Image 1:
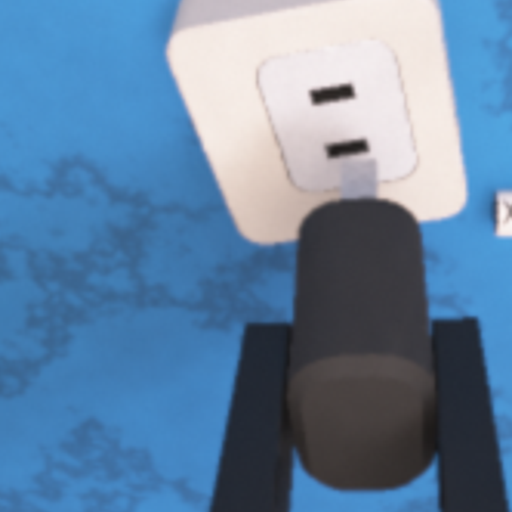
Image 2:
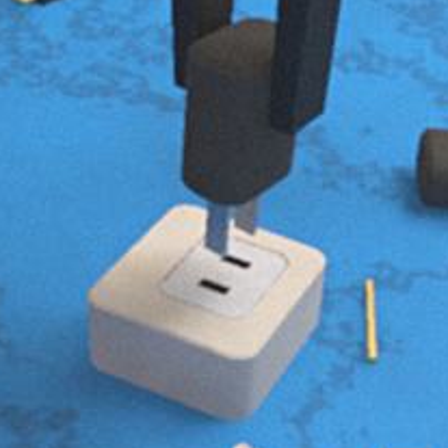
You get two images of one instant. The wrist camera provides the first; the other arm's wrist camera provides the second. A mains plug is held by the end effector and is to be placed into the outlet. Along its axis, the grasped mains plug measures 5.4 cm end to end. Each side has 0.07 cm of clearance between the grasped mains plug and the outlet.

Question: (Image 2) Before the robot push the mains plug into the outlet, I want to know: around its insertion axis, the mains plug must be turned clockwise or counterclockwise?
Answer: Counterclockwise
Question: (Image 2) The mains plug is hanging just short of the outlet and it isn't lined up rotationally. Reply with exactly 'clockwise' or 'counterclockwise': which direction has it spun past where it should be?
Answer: clockwise
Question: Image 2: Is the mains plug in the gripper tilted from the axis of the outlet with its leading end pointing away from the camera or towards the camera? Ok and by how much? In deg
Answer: 1° towards
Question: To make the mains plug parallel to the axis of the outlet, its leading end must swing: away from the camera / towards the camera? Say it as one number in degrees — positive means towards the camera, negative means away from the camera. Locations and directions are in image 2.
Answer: -1
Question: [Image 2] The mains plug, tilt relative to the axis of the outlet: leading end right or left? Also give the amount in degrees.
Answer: 2° left
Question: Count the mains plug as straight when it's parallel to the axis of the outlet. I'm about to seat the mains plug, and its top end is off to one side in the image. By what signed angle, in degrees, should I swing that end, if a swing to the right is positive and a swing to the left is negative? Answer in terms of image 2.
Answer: -2°
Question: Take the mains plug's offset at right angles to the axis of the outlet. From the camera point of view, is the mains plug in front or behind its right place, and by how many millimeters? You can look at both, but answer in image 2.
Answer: In front, 5.7 mm
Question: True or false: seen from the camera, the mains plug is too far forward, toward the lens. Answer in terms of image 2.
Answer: True
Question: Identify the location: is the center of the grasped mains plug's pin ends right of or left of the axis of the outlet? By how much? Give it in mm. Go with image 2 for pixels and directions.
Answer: 0.8 mm right
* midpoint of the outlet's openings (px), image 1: (340, 122)
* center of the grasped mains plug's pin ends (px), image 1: (361, 190)
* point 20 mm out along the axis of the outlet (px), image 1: (337, 191)
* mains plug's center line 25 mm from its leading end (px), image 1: (362, 287)
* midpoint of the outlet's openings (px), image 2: (225, 273)
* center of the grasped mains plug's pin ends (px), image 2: (230, 241)
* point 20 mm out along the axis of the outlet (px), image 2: (228, 212)
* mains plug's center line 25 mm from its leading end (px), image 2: (239, 156)
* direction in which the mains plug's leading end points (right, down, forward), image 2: [-0.15, 0.73, 0.67]
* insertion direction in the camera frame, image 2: [-0.11, 0.71, 0.69]
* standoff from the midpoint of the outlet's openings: 14.9 mm
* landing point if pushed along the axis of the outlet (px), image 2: (227, 287)
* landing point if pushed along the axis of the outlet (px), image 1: (361, 139)
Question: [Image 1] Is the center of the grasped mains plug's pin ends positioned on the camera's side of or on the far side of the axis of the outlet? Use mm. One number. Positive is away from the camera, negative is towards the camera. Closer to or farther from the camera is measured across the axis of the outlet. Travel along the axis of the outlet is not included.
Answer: +3.9
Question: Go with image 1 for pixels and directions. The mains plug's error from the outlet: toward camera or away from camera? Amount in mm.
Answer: Away from camera, 3.9 mm.
